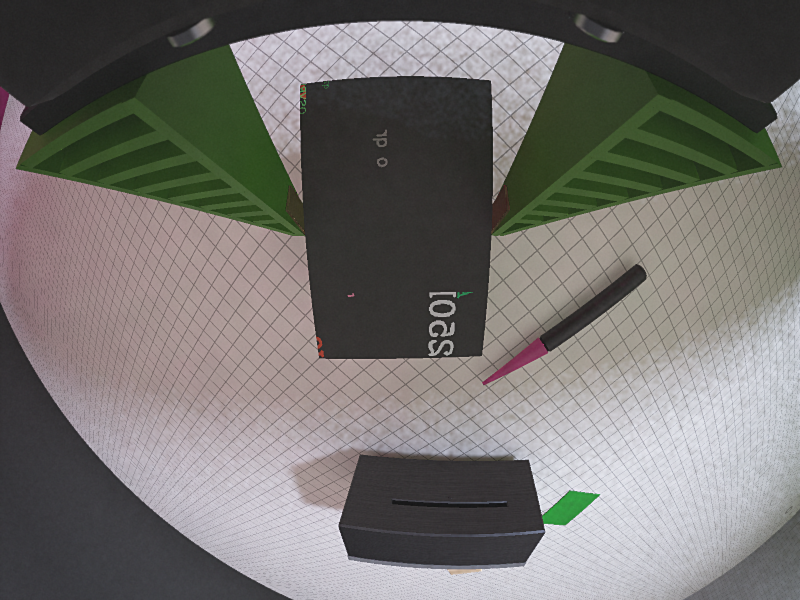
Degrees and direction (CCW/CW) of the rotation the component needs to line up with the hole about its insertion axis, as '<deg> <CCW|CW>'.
7 CW
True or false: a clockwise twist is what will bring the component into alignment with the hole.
True
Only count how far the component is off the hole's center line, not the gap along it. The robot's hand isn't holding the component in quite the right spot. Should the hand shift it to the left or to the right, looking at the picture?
It should shift it to the right.
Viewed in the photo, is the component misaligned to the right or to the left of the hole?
Left
